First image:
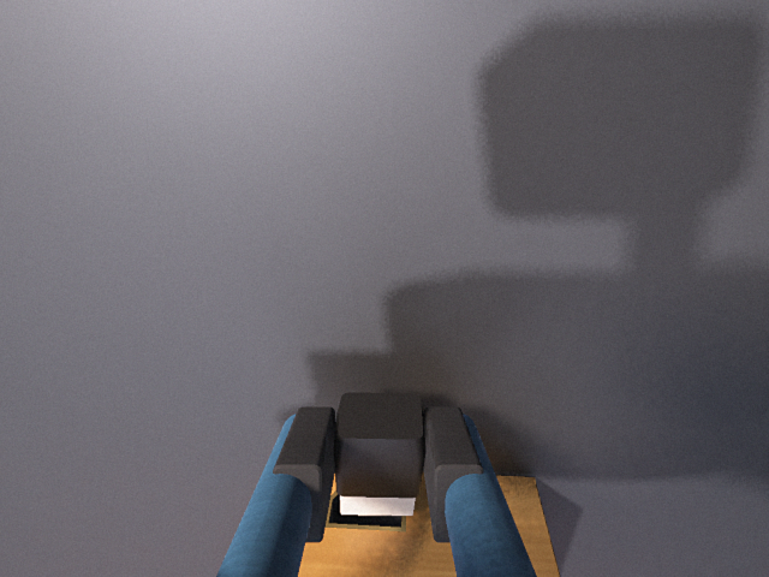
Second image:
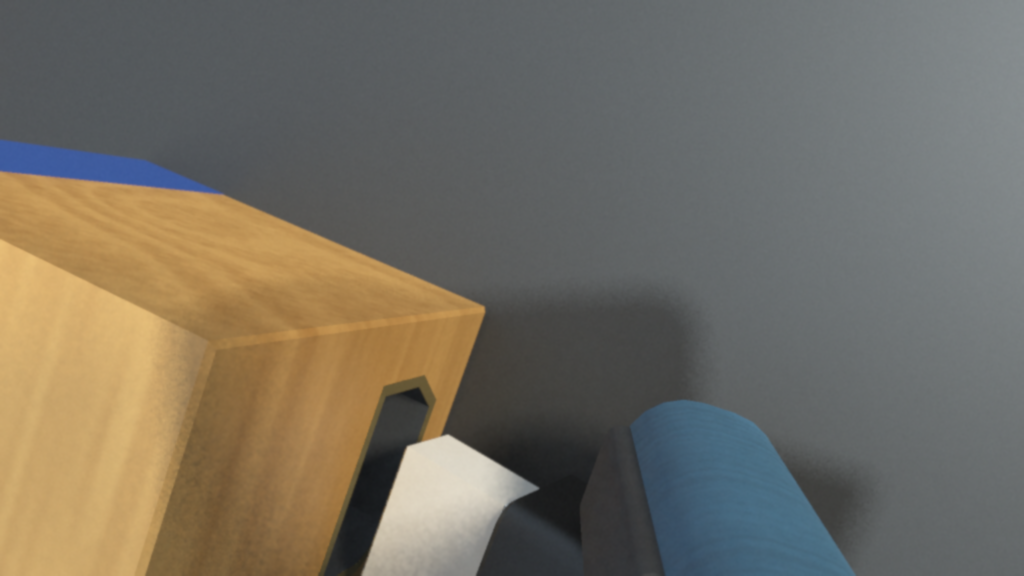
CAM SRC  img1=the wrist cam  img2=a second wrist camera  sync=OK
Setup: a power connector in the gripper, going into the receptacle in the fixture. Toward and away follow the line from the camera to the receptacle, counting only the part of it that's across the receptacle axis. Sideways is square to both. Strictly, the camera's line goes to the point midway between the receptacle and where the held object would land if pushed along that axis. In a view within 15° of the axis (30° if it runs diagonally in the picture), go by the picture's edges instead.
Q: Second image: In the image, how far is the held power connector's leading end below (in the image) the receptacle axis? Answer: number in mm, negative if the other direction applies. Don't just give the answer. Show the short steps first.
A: Leading end at x=408, y=521, receptacle at x=381, y=478
Gap along the axis ≈ 3.9 mm
Pushed straight in, it lands at x=374, y=503
Its miss has a component of 25.0 px down in the image
Scale that way ≈ 10.57 px/mm
Offset = 25.0 / 10.57 = 2.4 mm
=> +2.4
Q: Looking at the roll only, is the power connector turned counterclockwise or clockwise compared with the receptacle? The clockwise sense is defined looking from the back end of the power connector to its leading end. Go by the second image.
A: counterclockwise
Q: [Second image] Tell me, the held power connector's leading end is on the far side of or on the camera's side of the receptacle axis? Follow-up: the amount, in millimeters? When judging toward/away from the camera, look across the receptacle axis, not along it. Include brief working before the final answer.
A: The second image: leading end at x=408, y=521, receptacle at x=381, y=478
The first image: leading end at x=377, y=495, receptacle at x=366, y=505
Let g be the gap along the axis, d the offset away from the second image's camera, and s the offset downward in the second image
s ≈ 2.4 mm
In the second image it looks 4.2 mm out along the axis: 0.94 g + 0.34 d = 4.2
In the first image it looks 2.5 mm out along the axis: 0.59 g + 0.71 d - 0.39 s = 2.5
Solving: g = 3.9 mm, d = 1.6 mm
=> 1.6 mm to the far side
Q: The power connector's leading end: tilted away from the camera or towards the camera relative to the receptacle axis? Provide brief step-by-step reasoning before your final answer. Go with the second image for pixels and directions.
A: Leading end at x=408, y=521
10 mm back along its center line: x=491, y=575
If it were straight, that would be at x=499, y=568
The difference has a component of 2.7 px towards the camera
At about 2.19 px/mm, that's 2.7 / 2.19 = 1.2 mm
Its back end leans asin(1.2 / 10) = 7° that way, so its leading end points away from the camera
=> away
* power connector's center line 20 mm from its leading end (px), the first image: x=379, y=452
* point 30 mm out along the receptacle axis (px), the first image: x=365, y=425
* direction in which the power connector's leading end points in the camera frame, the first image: [-0.03, 0.78, 0.62]
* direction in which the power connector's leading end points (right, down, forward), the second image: [-0.81, -0.39, 0.43]
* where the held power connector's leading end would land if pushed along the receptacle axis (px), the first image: x=377, y=504
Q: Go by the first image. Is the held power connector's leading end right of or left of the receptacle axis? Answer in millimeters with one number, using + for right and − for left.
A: +2.9
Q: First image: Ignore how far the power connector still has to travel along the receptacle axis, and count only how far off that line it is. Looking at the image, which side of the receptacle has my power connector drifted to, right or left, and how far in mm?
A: Right, 2.9 mm
